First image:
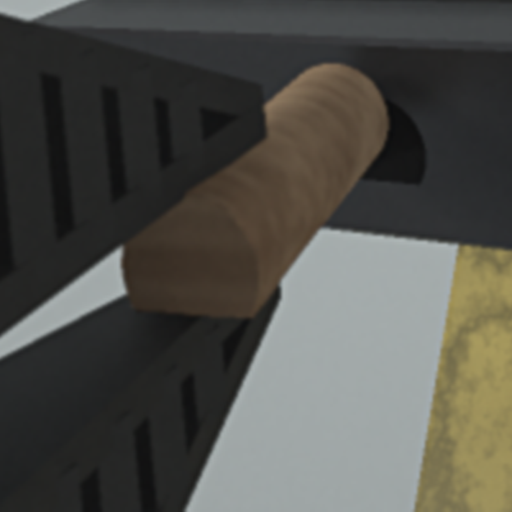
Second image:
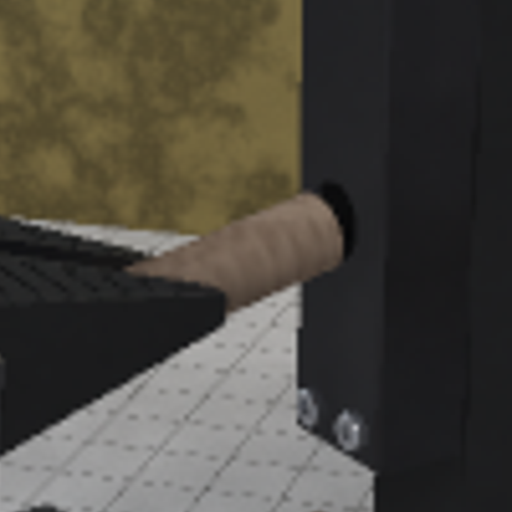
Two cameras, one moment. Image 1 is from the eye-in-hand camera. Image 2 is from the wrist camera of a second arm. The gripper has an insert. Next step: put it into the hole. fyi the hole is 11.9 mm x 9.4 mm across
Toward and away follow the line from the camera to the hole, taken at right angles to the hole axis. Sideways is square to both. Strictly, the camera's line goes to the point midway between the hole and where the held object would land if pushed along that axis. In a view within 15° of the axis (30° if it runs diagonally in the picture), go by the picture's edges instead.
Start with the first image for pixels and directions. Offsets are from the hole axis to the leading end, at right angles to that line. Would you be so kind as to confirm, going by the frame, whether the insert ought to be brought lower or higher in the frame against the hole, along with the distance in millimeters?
Lower, 5.3 mm
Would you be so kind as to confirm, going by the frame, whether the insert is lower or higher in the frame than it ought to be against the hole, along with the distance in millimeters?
Higher, 5.3 mm
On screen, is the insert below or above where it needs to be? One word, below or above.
above
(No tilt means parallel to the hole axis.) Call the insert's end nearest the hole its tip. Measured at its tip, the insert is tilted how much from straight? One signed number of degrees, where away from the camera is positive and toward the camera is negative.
+11°
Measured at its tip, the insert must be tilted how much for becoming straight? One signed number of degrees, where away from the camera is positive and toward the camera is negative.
-11°
